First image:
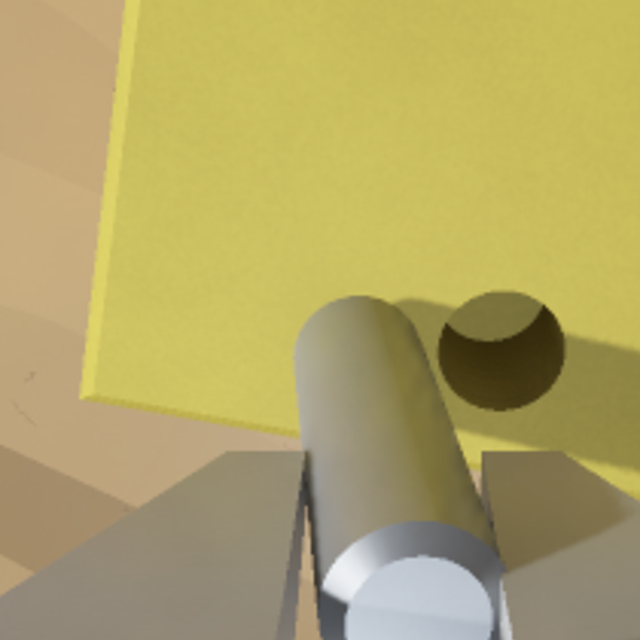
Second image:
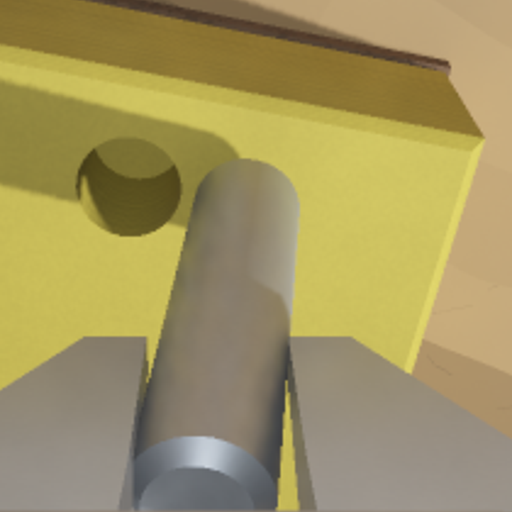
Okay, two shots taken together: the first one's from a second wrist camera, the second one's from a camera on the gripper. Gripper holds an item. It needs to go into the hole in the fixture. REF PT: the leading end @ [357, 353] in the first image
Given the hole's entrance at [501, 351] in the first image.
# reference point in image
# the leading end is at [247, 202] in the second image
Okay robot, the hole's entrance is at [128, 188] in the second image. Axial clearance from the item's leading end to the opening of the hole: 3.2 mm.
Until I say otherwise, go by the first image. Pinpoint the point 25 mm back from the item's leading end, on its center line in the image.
[373, 426]

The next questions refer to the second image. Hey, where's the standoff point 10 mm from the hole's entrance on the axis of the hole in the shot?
[124, 214]

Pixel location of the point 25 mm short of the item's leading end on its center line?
[233, 287]

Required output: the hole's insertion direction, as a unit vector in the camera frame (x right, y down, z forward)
[0.00, -0.48, 0.88]

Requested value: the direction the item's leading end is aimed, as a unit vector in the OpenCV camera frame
[0.09, -0.54, 0.84]

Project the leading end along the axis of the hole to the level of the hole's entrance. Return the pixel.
[247, 194]

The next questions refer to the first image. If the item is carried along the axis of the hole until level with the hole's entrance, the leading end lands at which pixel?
[357, 344]

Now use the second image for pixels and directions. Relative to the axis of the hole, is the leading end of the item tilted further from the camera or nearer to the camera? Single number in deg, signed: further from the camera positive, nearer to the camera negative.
-4

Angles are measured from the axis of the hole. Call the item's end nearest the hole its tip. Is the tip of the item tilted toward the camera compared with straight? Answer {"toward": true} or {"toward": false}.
{"toward": true}

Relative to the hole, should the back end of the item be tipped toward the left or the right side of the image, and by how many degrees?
Toward the right side, 5 degrees

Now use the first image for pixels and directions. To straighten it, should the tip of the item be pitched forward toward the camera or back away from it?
The tip should be pitched forward toward the camera.

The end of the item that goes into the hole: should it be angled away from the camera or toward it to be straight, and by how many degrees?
Toward the camera, 3°
